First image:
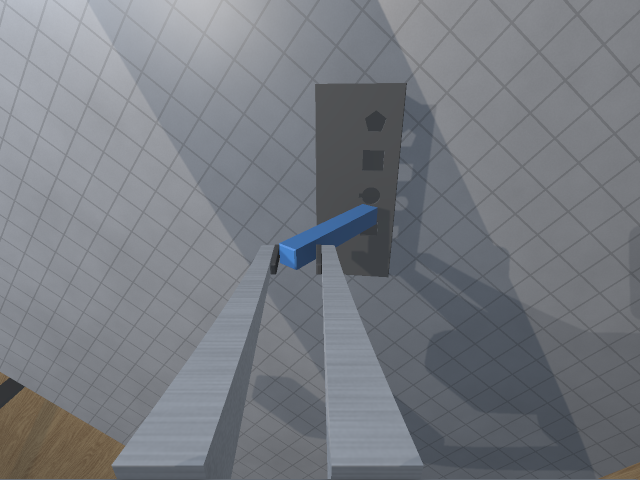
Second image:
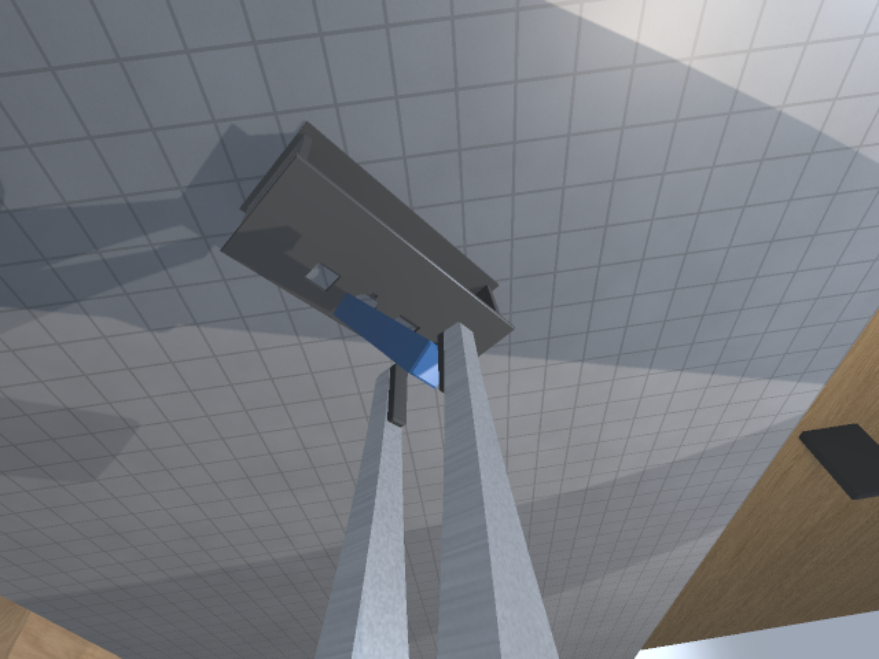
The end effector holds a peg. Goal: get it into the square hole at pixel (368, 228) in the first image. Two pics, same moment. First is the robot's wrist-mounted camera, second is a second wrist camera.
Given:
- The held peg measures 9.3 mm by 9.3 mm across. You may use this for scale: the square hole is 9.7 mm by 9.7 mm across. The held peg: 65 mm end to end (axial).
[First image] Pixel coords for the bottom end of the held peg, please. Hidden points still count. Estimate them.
[370, 213]

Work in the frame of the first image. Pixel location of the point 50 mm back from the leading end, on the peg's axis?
[310, 244]

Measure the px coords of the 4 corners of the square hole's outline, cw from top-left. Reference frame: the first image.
[360, 220], [378, 221], [376, 236], [360, 235]

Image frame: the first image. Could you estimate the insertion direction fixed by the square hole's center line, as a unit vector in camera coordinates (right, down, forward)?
[0.13, -0.41, 0.90]

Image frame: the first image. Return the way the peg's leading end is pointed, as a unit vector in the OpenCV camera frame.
[0.63, -0.32, 0.70]

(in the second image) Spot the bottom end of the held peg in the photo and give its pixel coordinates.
[349, 309]

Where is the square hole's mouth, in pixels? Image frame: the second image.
[322, 277]

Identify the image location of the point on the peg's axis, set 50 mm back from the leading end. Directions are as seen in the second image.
[407, 348]

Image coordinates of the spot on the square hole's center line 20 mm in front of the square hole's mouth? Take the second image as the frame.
[318, 311]

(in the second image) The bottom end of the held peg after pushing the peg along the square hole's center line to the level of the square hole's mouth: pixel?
[350, 295]

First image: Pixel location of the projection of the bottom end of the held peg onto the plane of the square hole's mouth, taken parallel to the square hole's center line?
[369, 208]

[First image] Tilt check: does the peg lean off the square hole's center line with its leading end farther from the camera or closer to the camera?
Farther

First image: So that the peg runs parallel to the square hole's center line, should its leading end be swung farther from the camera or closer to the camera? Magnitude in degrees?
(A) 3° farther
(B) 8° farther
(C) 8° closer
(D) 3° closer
D

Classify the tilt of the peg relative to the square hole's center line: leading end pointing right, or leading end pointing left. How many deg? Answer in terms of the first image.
Right, 31°

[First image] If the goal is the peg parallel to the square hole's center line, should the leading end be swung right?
No

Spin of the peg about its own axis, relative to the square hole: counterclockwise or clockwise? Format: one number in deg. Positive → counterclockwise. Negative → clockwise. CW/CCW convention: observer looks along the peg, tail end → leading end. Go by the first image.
-1

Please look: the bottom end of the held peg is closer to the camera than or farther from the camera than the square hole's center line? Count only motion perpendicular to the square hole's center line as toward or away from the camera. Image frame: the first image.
Closer

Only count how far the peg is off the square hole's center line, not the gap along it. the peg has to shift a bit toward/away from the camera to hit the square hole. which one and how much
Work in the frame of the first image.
away, 12.5 mm

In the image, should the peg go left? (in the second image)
Yes
